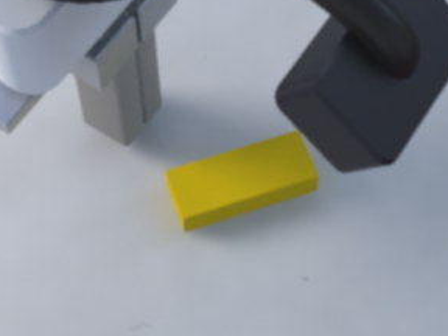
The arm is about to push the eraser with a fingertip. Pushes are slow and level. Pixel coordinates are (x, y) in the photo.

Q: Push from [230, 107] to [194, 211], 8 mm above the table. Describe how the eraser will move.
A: It slides, and turns counterclockwise by about 40° (seen from above).
